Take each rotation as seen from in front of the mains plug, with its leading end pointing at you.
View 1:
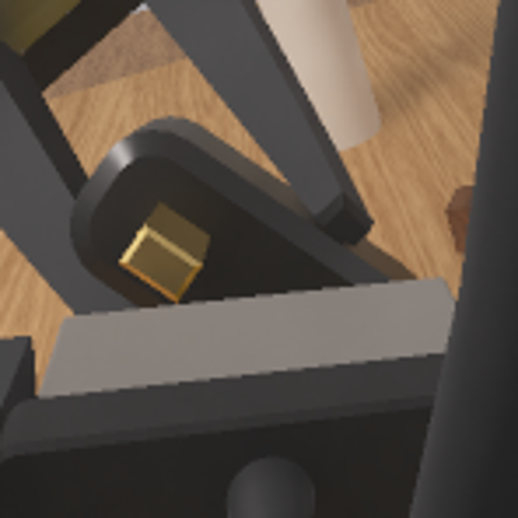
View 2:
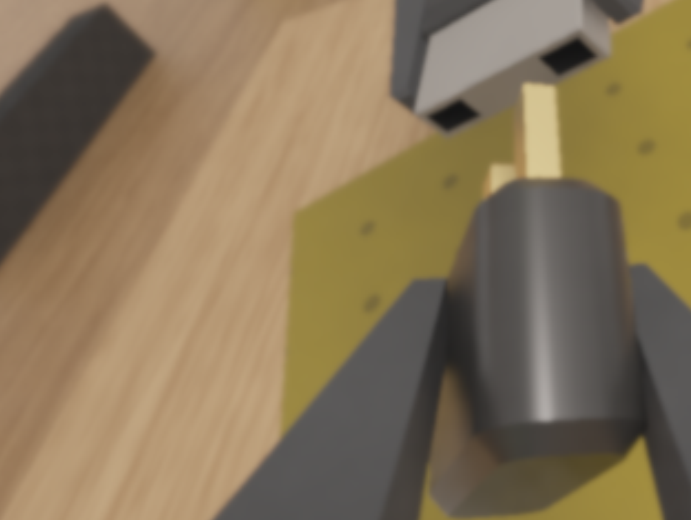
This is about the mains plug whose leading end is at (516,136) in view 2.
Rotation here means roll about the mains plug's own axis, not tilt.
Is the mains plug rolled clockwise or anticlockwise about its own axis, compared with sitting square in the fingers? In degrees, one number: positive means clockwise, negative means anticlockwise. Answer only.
-14
